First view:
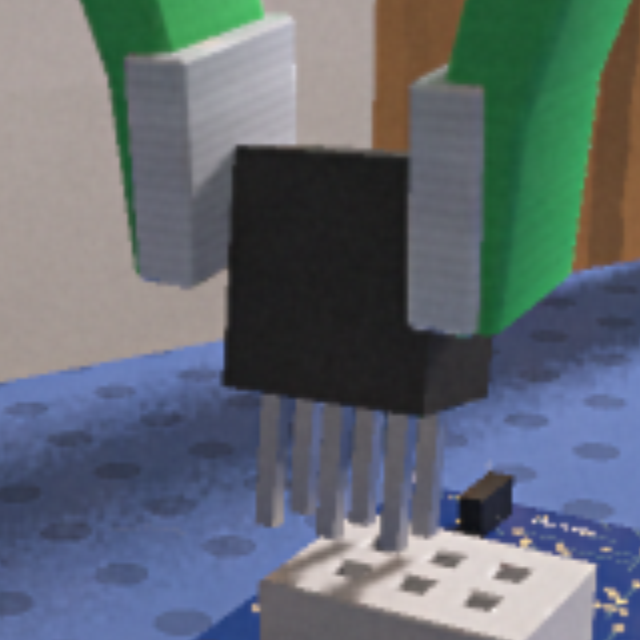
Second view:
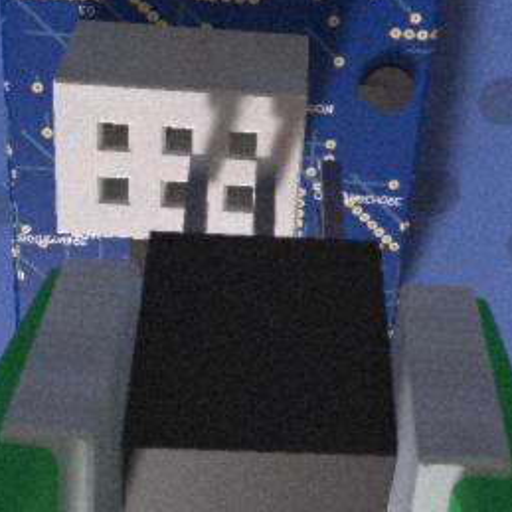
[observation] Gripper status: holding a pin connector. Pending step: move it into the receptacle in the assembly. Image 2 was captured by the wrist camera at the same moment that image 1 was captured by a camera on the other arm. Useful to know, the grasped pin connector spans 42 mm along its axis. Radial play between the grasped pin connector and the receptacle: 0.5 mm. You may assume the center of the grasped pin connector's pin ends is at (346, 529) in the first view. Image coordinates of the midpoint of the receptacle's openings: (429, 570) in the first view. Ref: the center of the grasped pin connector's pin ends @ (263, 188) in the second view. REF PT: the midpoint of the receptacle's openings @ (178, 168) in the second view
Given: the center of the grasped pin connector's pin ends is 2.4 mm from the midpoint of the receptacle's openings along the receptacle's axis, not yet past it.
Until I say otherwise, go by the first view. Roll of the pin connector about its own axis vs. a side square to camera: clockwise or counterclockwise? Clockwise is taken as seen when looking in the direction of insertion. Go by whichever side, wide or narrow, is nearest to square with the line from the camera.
Clockwise
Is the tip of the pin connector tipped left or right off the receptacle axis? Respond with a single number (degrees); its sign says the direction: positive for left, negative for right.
3
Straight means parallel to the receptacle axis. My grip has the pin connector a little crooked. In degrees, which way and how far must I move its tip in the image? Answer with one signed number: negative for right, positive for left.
-3°
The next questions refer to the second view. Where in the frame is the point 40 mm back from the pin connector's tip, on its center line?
(256, 480)
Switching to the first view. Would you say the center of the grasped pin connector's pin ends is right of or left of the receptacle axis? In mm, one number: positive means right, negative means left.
-9.6
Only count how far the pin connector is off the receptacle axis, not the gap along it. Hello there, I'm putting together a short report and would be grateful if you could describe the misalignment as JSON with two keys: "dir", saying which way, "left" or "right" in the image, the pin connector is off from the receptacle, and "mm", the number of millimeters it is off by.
{"dir": "left", "mm": 9.6}
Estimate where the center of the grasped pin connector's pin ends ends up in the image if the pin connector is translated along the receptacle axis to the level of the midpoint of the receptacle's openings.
(345, 548)
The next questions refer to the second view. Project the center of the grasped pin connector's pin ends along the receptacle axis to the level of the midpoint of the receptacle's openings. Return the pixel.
(264, 177)
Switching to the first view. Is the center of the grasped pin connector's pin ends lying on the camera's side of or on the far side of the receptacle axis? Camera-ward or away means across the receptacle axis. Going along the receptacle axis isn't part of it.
Far side
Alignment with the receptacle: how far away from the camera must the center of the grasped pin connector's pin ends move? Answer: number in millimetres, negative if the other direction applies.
-5.4
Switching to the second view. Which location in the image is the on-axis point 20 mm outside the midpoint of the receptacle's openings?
(158, 268)
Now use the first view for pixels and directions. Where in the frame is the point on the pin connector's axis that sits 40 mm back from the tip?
(370, 174)
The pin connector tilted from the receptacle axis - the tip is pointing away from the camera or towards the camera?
Towards
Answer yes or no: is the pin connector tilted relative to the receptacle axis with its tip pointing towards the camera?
Yes
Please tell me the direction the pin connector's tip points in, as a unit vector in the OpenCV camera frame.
[-0.05, 0.97, 0.26]
